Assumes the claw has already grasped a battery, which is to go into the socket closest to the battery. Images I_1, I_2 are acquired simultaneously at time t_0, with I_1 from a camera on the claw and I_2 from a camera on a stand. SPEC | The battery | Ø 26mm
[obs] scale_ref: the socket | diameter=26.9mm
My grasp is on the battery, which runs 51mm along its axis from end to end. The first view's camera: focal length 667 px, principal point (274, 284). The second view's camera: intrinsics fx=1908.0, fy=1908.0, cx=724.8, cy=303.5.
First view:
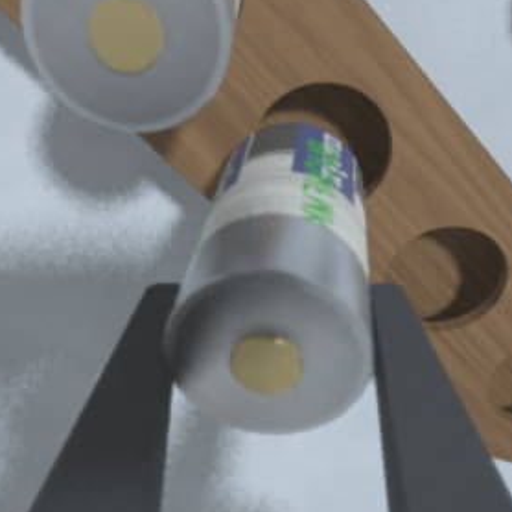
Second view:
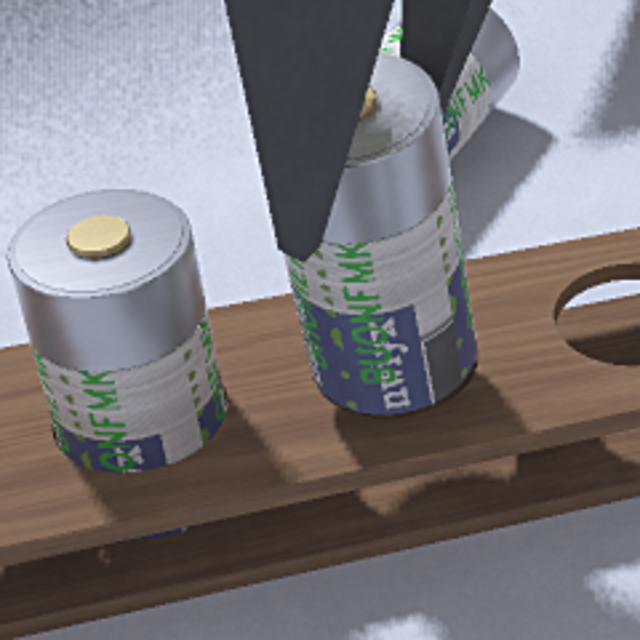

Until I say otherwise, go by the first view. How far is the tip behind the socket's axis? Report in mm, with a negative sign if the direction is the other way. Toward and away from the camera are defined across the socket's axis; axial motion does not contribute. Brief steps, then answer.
The first view: tip at (292, 189), socket at (322, 152)
The second view: tip at (394, 355), socket at (395, 361)
Let g be the gap along the axis, d the offset away from the first view's camera, and s the offset to the right in the first view
s ≈ -6.3 mm
In the first view it looks 5.7 mm out along the axis: 0.38 g + 0.92 d + 0.06 s = 5.7
In the second view it looks 0.9 mm out along the axis: 0.75 g - 0.32 d + 0.58 s = 0.9
Solving: g = 7.6 mm, d = 3.5 mm
=> 3.5

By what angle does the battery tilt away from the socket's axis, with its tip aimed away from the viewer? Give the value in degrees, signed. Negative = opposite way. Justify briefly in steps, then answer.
Tip at (292, 189)
50 mm back along its center line: (267, 361)
If it were straight, that would be at (303, 362)
The difference has a component of 4.4 px toward the viewer
At about 6.34 px/mm, that's 4.4 / 6.34 = 0.7 mm
Its back end leans asin(0.7 / 50) = 1° that way, so its tip points away from the viewer
=> 1

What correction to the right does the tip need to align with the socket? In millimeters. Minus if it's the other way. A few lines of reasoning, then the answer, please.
Tip at (292, 189), socket at (322, 152)
Gap along the axis ≈ 7.5 mm
Pushed straight in, it lands at (291, 172)
Its miss has a component of 32.8 px to the left
Scale that way ≈ 5.17 px/mm
Offset = 32.8 / 5.17 = 6.3 mm
=> 6.3
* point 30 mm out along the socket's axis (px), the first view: (334, 226)
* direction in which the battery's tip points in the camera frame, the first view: [0.09, -0.54, 0.84]
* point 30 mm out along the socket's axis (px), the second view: (378, 214)
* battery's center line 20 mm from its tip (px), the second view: (376, 262)
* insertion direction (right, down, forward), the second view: [-0.02, 0.77, 0.64]
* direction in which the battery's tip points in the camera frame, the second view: [0.02, 0.71, 0.70]
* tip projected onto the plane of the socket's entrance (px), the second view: (398, 390)

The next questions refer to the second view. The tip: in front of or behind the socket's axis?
in front

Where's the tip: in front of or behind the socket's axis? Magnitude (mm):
7.2 mm in front
